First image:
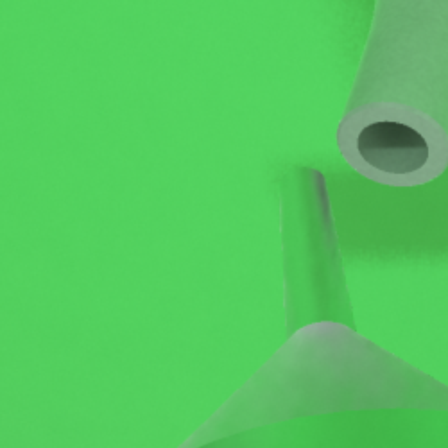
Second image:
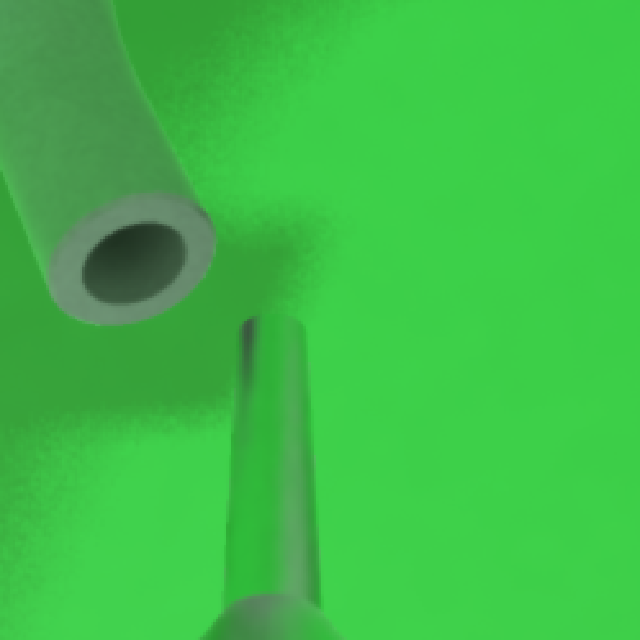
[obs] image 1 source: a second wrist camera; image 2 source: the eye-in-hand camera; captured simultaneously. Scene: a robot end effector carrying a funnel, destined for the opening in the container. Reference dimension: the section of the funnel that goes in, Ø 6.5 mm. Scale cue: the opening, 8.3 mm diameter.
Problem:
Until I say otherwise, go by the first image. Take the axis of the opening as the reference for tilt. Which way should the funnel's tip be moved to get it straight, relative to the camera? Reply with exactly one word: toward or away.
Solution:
toward
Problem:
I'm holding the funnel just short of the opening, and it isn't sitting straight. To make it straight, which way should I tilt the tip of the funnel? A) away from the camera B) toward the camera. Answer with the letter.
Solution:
B
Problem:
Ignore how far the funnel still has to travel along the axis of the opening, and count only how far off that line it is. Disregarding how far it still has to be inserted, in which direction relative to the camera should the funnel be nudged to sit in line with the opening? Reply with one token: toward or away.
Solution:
toward
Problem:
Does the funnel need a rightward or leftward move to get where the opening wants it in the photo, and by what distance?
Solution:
Rightward, 8 mm
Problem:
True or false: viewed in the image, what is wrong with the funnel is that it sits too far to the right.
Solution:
False
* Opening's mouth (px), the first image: (392, 148)
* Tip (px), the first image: (302, 185)
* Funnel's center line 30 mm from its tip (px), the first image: (329, 402)
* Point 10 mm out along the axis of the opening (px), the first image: (374, 213)
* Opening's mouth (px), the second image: (135, 264)
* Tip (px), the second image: (272, 335)
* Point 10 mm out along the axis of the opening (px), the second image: (177, 357)
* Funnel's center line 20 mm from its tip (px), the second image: (272, 572)
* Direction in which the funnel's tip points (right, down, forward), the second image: [0.00, -0.74, 0.67]
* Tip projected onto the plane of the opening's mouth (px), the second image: (234, 262)
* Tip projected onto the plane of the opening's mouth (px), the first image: (321, 134)
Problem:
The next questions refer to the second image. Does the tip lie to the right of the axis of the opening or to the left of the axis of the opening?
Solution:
Right
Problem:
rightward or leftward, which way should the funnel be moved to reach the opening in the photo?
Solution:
leftward
